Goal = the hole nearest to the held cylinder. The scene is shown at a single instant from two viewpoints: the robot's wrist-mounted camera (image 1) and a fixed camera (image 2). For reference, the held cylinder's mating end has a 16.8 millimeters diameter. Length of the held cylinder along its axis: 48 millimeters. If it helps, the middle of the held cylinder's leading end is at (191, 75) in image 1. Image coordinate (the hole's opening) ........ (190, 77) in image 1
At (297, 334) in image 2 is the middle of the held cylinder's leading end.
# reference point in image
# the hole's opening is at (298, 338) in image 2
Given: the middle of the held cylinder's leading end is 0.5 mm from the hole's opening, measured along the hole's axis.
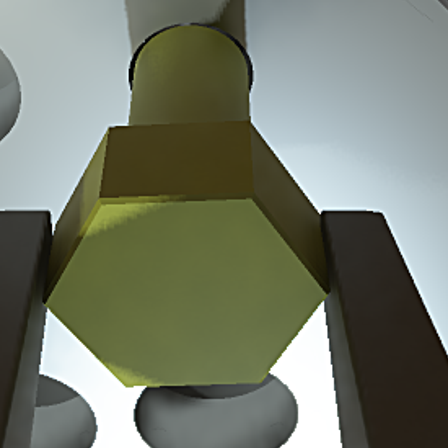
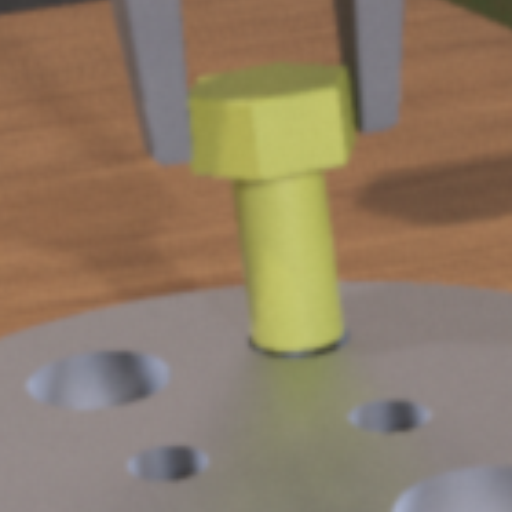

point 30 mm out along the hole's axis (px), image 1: (191, 208)
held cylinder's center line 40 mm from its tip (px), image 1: (186, 252)
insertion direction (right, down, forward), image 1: [0.00, -0.58, 0.82]
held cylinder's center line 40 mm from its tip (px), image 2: (270, 122)
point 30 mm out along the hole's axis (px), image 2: (283, 181)
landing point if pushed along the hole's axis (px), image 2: (297, 337)
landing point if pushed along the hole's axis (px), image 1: (190, 73)

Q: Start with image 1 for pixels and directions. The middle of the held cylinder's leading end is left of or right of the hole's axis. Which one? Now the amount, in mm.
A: 0.0 mm

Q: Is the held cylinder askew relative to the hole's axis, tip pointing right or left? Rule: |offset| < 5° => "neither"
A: neither

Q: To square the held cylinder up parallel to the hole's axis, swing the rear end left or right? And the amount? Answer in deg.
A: right, 1°

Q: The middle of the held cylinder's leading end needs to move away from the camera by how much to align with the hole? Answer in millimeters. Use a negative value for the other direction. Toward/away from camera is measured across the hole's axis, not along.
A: 0.6

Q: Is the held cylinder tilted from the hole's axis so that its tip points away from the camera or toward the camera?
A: away

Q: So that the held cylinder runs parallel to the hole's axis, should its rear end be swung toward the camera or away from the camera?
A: away

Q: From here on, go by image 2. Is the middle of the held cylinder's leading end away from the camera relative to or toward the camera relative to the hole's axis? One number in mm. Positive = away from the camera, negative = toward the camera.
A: 0.6
